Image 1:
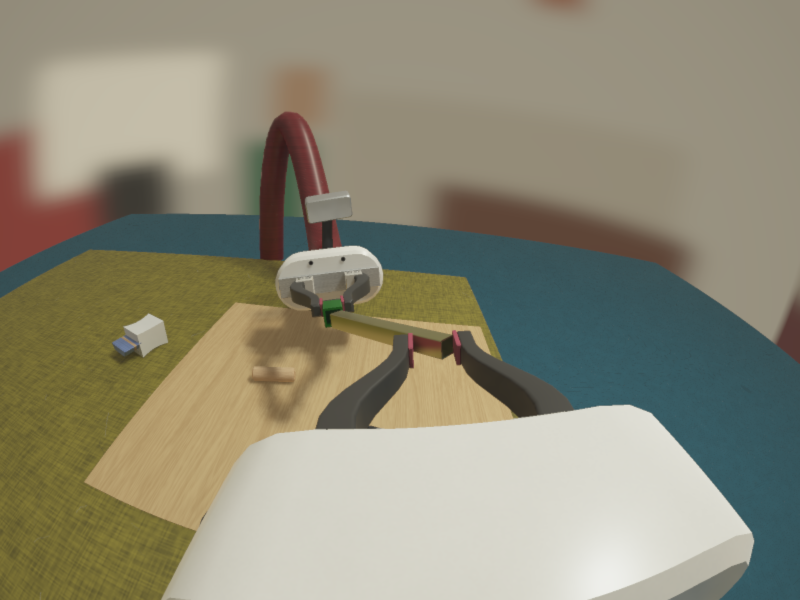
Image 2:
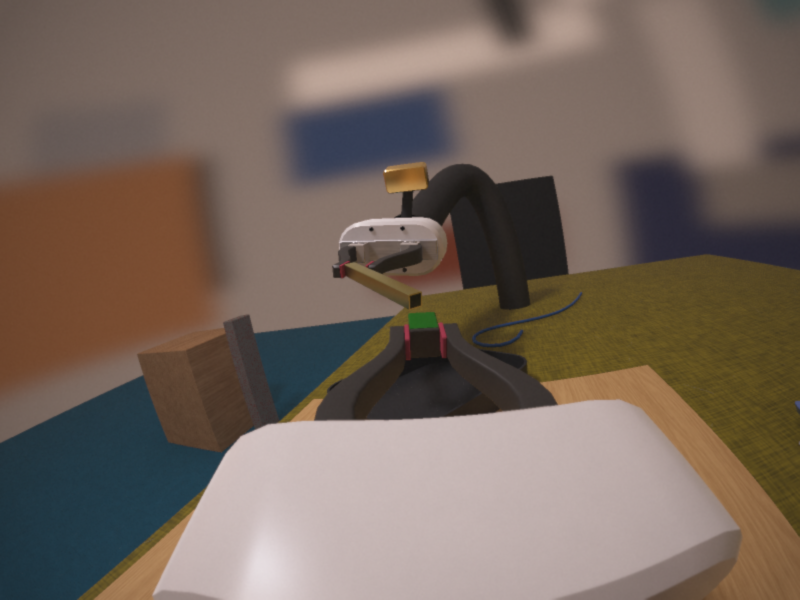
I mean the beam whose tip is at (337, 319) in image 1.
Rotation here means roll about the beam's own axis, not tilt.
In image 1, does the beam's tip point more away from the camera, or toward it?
away
